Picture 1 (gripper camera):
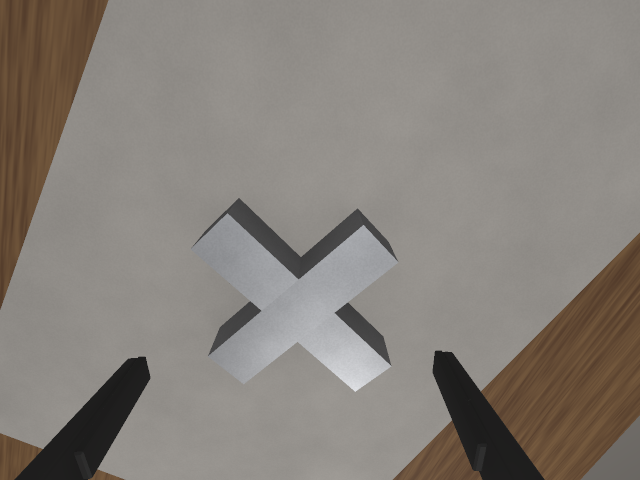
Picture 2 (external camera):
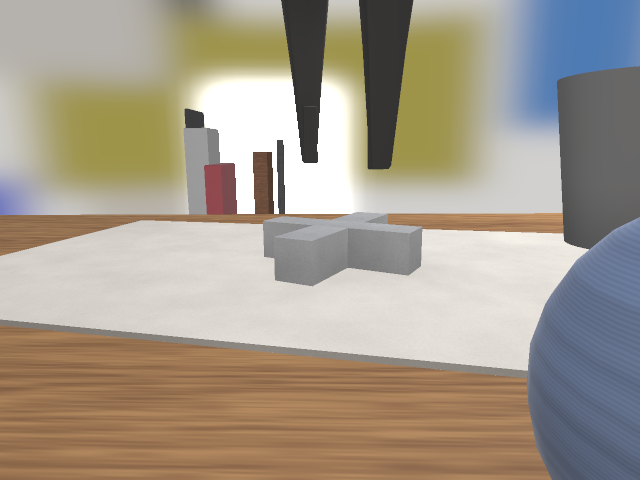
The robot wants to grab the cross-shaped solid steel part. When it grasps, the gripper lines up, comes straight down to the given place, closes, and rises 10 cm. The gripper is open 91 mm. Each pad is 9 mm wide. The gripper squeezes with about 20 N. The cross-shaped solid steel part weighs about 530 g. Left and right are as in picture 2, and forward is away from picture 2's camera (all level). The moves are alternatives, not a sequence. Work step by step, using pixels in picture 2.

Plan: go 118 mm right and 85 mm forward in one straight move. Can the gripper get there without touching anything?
Path of the gripper's tip: (338, 165) to (500, 159)
Height above the table: 52 mm to 52 mm
After 137 mm, a finger hits the cup at (574, 75).
Answer: No

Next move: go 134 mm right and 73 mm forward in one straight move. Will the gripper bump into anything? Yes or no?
Path of the gripper's tip: (338, 165) to (530, 159)
Height above the table: 52 mm to 52 mm
After 133 mm, a finger hits the cup at (594, 71).
Answer: Yes
